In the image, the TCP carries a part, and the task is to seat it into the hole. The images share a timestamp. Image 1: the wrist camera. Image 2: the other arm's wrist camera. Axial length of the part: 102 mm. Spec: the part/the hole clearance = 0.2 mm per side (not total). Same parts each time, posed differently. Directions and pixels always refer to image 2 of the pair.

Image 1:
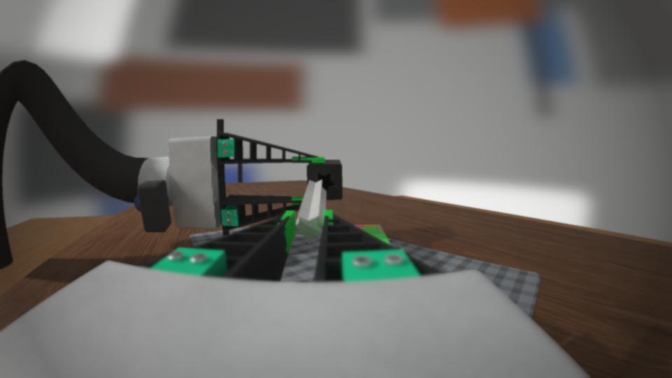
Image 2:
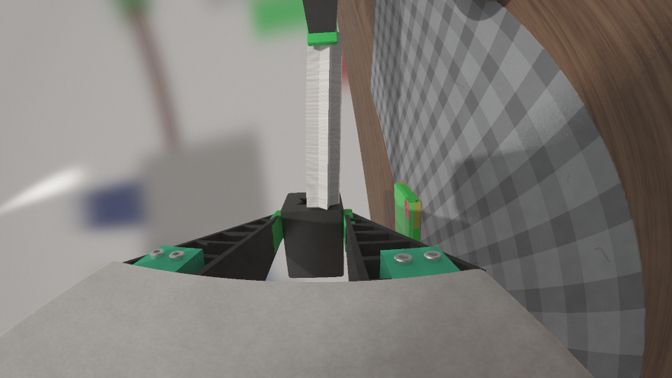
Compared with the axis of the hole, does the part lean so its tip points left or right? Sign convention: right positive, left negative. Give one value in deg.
-2
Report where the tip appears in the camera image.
[321, 204]
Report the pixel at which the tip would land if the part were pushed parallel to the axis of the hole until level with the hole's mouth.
[321, 205]

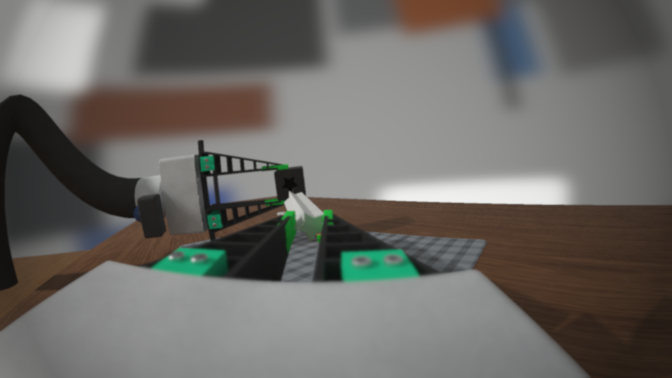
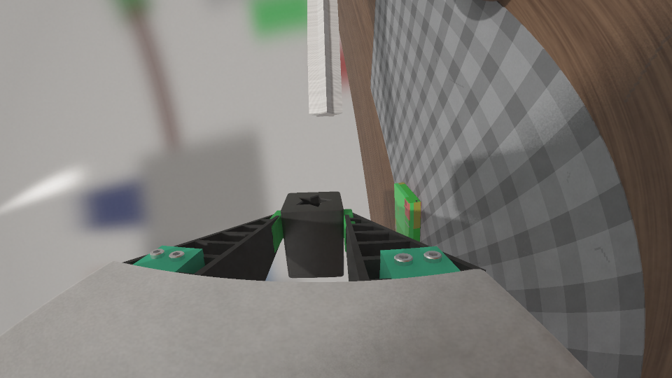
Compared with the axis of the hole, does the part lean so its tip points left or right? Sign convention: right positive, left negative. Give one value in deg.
1
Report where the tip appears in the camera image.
[325, 115]
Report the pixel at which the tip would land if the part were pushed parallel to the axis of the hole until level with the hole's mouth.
[327, 196]

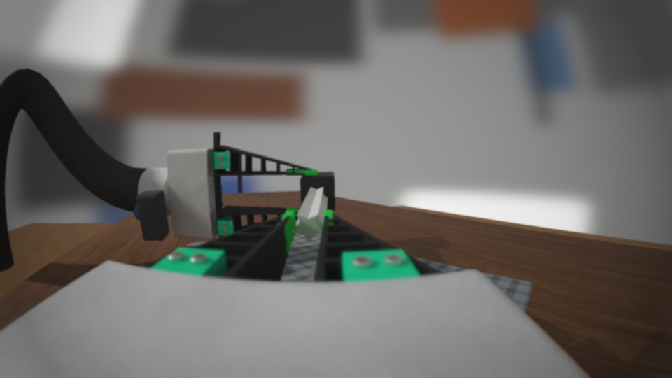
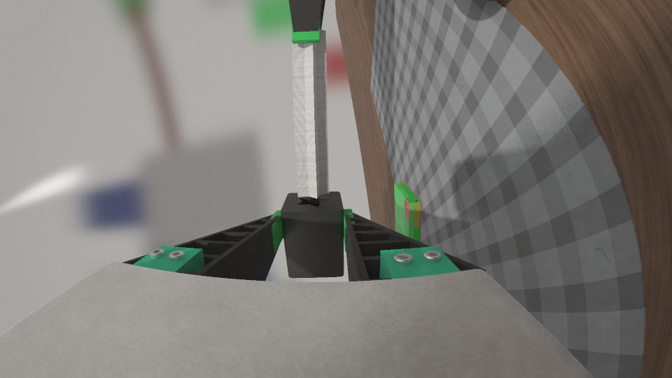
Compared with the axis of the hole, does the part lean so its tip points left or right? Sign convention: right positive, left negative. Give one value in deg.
0
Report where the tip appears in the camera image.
[312, 194]
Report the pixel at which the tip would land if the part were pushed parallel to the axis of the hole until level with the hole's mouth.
[312, 200]

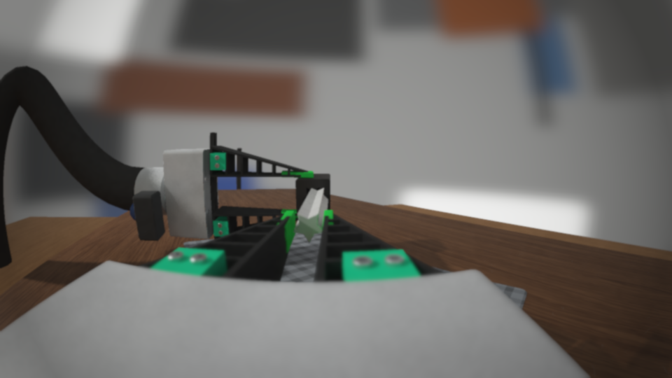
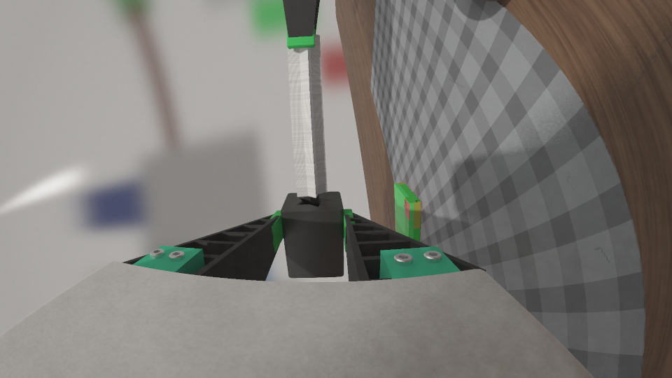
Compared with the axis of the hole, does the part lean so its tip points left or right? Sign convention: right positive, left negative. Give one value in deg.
1
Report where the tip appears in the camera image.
[311, 193]
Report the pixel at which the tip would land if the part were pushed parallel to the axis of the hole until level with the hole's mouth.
[311, 197]
